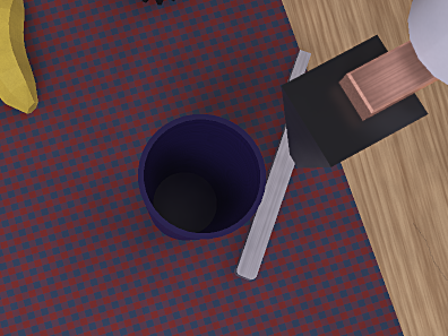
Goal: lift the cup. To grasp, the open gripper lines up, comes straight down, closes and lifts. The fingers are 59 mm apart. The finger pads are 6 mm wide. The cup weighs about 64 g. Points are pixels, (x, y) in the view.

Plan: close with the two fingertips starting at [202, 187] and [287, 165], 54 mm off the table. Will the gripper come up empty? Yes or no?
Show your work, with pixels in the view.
Way in: clear.
The fingers overlap it by 36 mm from their tips.
Width at the pads: 7 mm
Once gripped, the pads press on it head-on.
Weight: about 64 g
Center of mass: [191, 192], 35 mm horizontally from the middle of where it's gripped
The pads can hold that.
Answer: No
